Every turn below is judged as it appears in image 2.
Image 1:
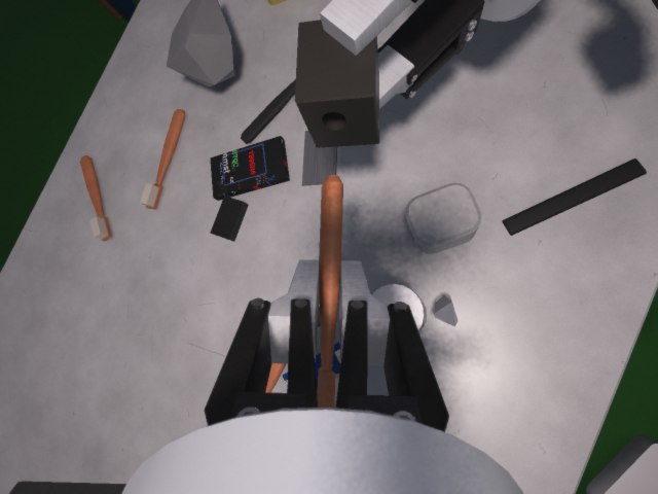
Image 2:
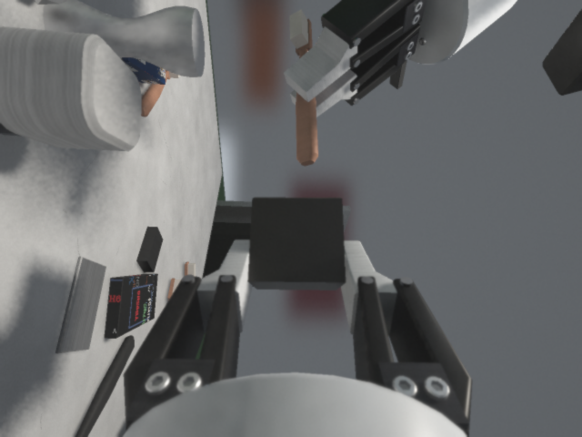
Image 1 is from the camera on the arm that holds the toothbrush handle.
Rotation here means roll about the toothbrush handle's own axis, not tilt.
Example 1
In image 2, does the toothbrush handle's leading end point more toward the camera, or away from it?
toward

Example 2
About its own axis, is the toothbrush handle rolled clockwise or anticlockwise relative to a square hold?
anticlockwise

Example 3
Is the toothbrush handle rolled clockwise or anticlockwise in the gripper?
anticlockwise
